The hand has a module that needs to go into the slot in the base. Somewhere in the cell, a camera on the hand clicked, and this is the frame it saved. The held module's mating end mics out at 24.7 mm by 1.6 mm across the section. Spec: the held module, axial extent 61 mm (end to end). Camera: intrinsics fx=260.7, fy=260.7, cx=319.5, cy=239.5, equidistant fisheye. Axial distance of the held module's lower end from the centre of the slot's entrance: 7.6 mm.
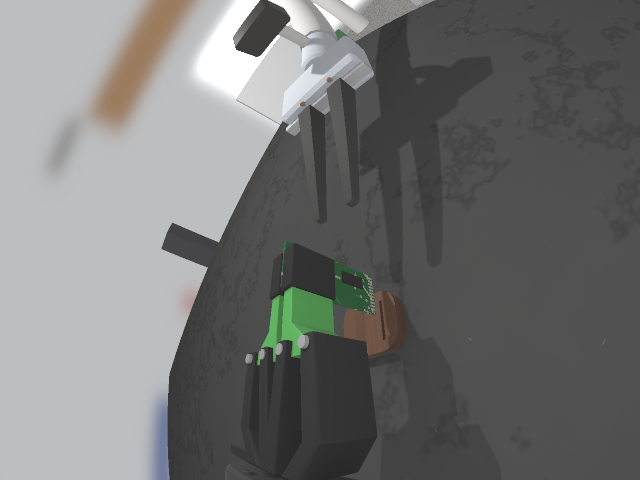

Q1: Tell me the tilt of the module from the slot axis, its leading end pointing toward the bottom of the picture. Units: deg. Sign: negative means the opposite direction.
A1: -1

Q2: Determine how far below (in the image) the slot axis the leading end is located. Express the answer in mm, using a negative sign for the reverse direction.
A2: -12.0

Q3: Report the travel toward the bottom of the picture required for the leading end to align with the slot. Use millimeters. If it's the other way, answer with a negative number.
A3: 12.0

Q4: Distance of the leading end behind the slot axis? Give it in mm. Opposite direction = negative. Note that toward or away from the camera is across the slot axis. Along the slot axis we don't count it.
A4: 6.5

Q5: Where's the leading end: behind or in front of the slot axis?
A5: Behind

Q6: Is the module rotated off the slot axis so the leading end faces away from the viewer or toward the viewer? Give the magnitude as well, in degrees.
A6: 0 degrees
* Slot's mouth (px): [382, 319]
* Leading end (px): [372, 295]
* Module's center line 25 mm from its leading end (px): [341, 284]
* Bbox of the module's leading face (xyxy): [369, 276, 376, 315]
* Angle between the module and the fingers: 90 degrees
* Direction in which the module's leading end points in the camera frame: [0.80, 0.36, 0.48]
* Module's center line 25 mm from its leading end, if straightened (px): [341, 283]
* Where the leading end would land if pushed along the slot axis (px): [381, 298]
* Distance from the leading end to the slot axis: 13.7 mm
